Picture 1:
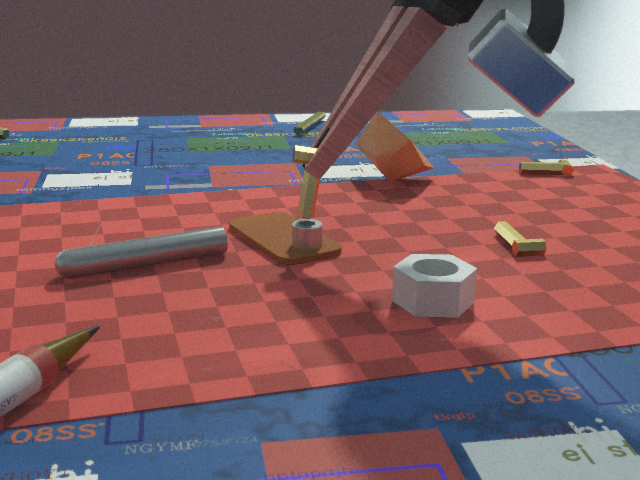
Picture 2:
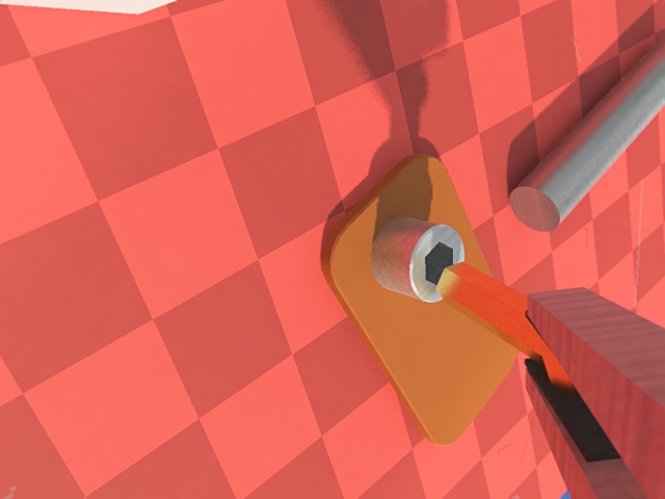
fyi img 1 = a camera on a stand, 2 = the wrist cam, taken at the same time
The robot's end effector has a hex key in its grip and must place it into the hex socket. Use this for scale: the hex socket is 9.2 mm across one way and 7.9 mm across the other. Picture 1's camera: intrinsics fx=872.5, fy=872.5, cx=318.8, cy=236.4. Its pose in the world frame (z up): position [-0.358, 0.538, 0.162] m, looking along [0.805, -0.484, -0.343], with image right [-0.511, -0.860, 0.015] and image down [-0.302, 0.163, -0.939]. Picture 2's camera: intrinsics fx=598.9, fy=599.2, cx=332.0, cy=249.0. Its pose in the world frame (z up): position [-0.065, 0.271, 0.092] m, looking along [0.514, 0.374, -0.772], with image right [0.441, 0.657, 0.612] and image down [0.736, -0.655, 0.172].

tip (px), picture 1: (305, 217)
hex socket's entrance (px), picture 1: (307, 223)
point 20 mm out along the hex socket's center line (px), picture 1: (307, 185)
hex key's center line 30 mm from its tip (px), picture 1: (314, 159)
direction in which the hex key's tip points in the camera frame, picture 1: [-0.16, 0.97, 0.19]
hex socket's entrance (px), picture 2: (439, 264)
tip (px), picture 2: (451, 280)
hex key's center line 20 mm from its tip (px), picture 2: (528, 326)
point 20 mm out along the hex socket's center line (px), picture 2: (527, 286)
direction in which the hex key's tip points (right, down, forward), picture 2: [-0.49, -0.34, 0.80]
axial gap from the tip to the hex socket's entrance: 0.21 cm
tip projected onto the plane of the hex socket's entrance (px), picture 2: (443, 278)
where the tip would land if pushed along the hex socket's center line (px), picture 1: (305, 221)
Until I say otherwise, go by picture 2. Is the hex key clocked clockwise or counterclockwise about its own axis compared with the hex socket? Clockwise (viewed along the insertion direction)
clockwise
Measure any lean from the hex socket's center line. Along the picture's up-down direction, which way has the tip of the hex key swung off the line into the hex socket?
Upward
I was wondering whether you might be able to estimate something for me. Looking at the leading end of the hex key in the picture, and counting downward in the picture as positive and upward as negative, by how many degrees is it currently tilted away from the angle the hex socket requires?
-11°
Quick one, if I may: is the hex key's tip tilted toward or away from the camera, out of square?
Away
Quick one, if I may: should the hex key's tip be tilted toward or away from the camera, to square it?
Toward
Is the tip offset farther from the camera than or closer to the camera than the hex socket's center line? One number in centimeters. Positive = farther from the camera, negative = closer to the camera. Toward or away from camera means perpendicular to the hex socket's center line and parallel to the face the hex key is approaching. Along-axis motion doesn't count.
0.23
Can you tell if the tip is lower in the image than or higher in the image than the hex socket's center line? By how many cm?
lower, 0.25 cm
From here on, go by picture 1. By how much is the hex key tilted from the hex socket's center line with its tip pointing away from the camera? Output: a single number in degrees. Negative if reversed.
-9
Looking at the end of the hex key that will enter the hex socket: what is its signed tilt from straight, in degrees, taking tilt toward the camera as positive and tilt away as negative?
9°
